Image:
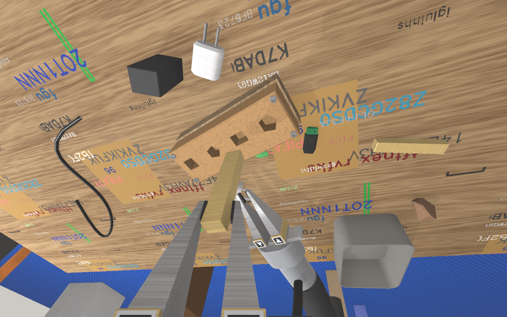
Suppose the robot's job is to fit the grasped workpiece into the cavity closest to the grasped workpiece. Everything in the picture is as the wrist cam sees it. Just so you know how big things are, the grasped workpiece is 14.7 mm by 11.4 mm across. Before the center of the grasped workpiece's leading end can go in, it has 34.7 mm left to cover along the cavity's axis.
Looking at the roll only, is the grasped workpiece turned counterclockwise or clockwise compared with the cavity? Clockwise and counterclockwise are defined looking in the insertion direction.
Clockwise
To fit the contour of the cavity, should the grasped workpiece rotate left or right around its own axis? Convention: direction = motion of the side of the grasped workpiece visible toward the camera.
Left
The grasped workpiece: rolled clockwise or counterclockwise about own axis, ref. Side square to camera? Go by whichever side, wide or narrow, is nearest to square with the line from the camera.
Counterclockwise
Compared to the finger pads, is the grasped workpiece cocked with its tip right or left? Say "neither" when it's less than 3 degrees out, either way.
Right
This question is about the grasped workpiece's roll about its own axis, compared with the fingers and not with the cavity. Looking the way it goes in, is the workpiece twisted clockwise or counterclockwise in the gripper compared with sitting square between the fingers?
It's twisted counterclockwise in the gripper.
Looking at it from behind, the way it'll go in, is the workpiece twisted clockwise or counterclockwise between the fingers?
counterclockwise
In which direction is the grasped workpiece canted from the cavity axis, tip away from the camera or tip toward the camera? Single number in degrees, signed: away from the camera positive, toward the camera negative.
0
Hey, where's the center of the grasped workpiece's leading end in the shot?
[235, 155]
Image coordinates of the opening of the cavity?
[239, 138]
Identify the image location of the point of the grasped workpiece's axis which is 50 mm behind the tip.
[224, 191]
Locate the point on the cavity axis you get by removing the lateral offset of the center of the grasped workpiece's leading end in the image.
[233, 156]
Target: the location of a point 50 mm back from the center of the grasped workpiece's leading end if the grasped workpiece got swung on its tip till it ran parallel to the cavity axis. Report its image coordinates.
[224, 192]
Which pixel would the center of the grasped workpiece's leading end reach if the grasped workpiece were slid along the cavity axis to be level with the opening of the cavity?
[240, 137]
